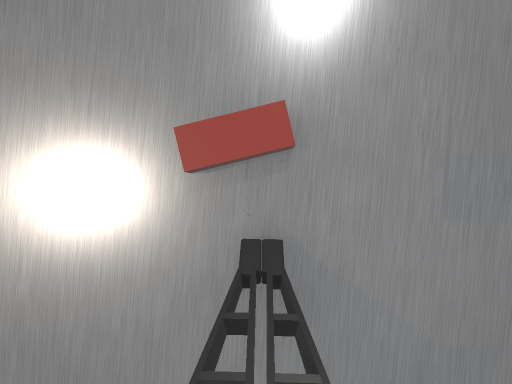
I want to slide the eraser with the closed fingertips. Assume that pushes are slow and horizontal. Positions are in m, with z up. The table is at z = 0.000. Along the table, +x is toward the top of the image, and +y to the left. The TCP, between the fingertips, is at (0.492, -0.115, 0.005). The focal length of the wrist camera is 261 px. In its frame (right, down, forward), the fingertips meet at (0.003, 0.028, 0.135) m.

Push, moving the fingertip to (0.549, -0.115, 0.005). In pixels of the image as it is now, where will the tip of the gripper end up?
(262, 135)

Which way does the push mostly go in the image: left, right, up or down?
up

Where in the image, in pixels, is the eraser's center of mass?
(235, 138)

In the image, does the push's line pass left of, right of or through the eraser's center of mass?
Right of it

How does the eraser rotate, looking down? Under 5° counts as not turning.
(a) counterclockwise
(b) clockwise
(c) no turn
a

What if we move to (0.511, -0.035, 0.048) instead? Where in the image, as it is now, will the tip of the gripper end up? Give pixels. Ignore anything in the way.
(37, 216)
